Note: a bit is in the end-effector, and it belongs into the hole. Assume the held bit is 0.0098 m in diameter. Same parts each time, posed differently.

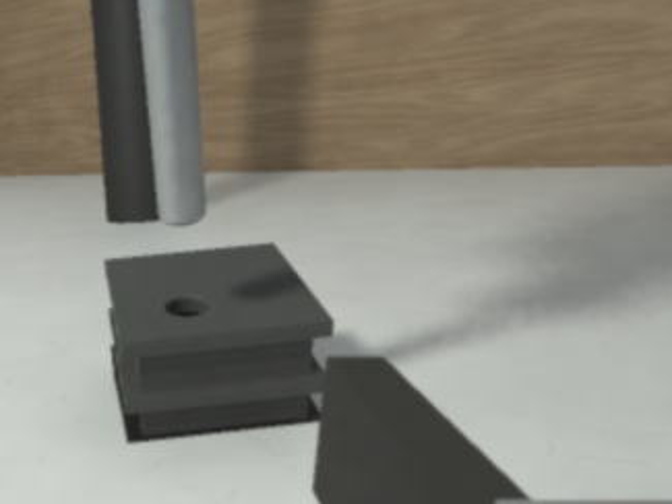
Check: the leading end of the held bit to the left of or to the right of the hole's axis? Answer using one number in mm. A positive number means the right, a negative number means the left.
-0.4

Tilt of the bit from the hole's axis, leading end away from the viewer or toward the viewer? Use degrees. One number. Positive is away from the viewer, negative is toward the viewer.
2

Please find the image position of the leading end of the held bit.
[182, 218]

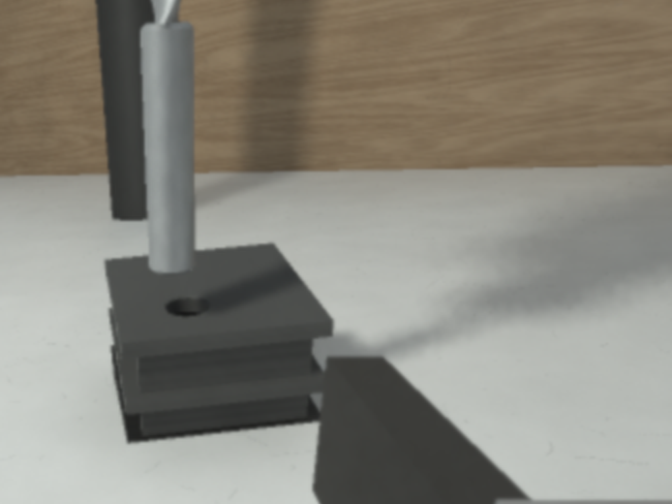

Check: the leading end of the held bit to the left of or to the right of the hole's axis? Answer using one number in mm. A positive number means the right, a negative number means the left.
-3.0

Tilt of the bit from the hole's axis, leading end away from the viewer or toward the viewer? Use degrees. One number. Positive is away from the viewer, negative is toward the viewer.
-5

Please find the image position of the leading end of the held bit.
[172, 269]

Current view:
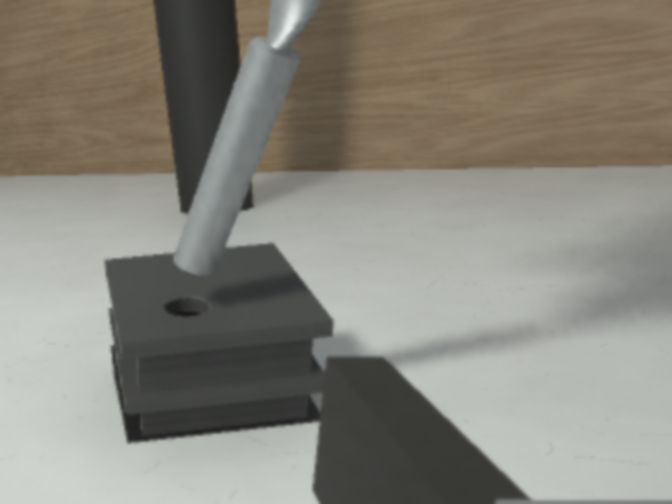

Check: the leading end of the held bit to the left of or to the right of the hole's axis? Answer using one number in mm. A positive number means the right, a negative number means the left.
1.5

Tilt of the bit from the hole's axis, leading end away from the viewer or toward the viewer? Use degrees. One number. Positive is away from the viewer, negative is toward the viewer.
3

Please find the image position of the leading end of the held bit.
[192, 268]

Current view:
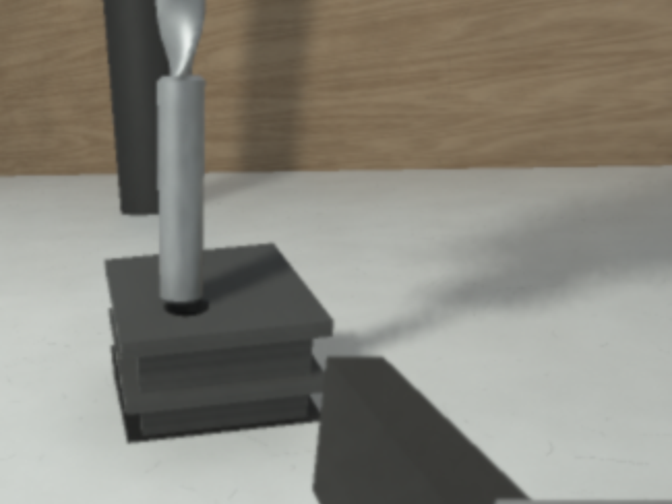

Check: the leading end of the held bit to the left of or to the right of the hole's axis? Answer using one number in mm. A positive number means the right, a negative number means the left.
-1.2

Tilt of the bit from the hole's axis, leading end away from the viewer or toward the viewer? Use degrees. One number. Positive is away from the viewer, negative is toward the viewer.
-10

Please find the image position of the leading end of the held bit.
[181, 299]

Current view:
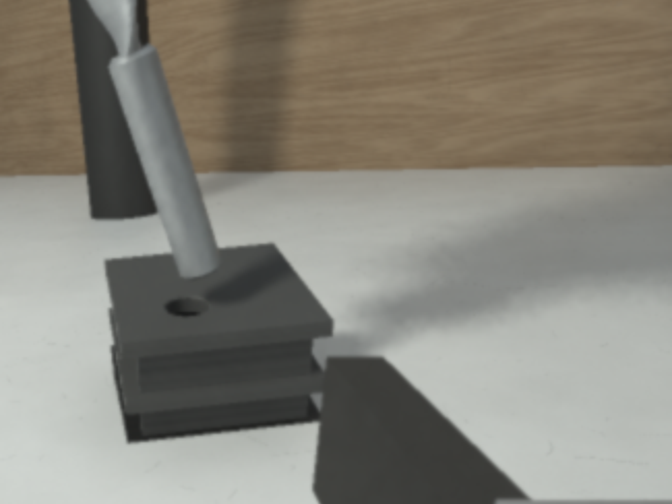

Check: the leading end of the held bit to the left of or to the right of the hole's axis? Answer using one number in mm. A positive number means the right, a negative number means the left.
3.5

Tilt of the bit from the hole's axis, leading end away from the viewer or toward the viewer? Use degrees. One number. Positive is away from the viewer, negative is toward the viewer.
-1

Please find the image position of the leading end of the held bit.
[202, 271]

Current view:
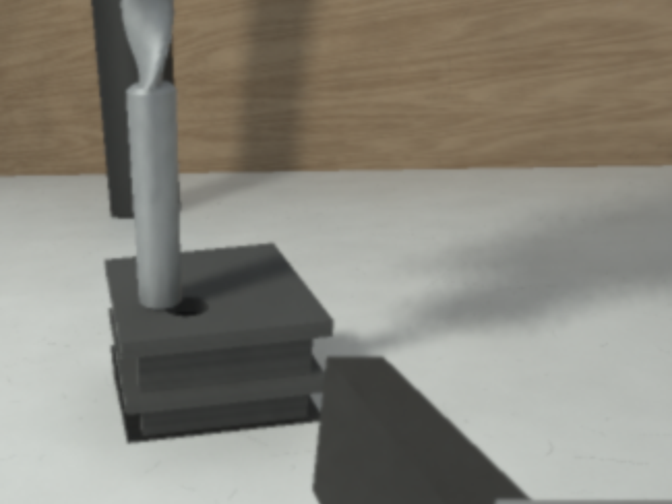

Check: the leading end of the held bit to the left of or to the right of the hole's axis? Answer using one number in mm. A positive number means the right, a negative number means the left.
-6.0

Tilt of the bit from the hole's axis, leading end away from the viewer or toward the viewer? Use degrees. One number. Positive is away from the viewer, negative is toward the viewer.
0

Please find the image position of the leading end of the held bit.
[160, 303]

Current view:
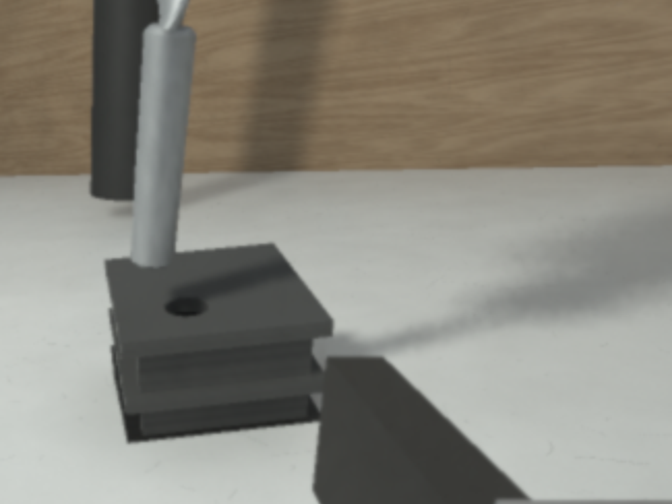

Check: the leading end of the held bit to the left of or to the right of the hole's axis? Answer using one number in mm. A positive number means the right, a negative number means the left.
-7.5

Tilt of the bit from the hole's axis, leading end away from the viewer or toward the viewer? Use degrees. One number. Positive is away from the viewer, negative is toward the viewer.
1

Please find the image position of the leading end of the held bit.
[152, 262]

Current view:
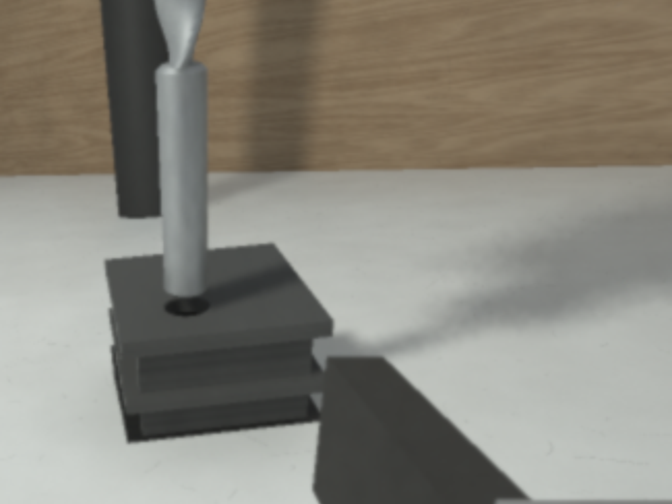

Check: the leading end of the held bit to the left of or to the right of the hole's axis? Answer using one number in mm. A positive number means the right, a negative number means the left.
0.0

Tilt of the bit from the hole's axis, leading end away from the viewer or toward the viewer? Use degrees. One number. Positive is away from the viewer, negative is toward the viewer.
0

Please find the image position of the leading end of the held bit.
[186, 291]
